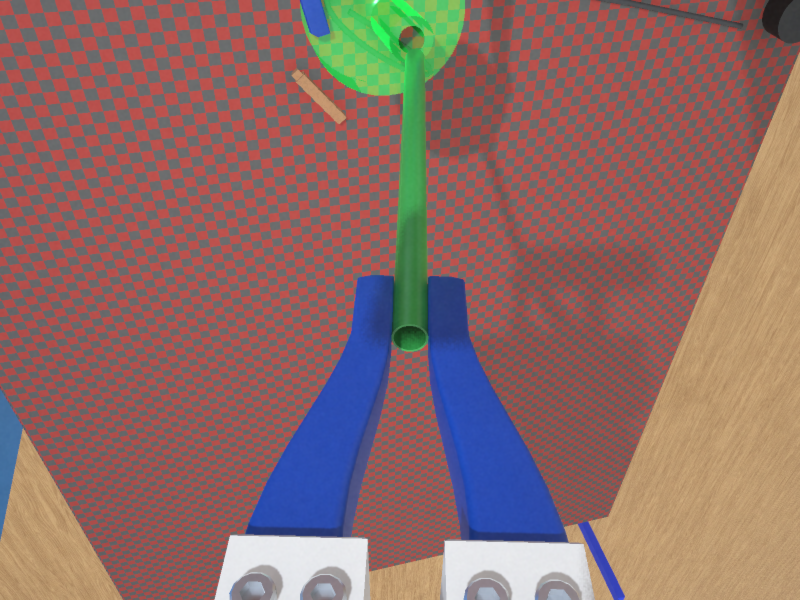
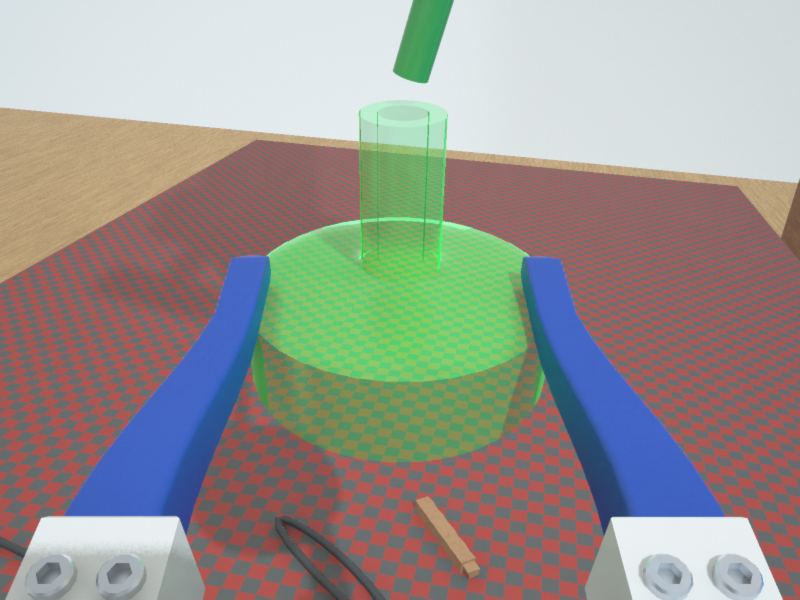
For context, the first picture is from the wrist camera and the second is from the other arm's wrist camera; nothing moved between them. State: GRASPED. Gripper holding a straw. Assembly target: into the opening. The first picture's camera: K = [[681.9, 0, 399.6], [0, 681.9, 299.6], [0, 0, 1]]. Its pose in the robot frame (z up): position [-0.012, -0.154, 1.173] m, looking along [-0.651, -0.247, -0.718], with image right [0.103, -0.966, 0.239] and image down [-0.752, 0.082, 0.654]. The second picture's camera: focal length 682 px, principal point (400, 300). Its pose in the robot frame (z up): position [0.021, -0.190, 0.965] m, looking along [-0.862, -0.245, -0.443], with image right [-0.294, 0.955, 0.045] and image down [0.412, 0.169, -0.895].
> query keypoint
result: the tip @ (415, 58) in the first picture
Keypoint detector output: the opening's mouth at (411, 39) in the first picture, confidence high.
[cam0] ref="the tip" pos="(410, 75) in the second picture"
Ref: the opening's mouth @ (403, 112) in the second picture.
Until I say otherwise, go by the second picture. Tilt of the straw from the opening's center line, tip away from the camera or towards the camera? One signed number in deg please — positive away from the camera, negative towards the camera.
0
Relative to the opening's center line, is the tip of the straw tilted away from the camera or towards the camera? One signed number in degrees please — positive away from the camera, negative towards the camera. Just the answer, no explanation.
0
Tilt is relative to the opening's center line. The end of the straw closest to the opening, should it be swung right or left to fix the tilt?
It should be swung right.
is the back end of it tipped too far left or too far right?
right
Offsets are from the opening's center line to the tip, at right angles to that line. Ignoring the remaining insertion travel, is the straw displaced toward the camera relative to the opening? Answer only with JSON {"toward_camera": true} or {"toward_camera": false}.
{"toward_camera": false}
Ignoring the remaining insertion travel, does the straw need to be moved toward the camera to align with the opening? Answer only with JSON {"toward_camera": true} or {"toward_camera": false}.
{"toward_camera": true}
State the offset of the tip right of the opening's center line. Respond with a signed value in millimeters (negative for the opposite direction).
1.2
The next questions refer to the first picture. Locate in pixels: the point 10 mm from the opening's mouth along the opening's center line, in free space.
(419, 47)
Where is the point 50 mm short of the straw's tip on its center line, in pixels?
(414, 118)
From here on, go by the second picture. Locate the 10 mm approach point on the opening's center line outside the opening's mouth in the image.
(404, 55)
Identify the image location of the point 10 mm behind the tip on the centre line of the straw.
(427, 20)
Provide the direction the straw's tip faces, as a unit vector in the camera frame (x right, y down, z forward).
[-0.29, 0.81, 0.52]
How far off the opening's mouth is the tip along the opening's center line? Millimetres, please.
5.4 mm
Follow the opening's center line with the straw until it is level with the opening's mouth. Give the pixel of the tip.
(409, 105)
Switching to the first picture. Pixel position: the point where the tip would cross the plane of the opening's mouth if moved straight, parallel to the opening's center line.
(411, 54)
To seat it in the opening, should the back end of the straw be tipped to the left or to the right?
right
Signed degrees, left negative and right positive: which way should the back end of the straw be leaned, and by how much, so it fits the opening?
+16°
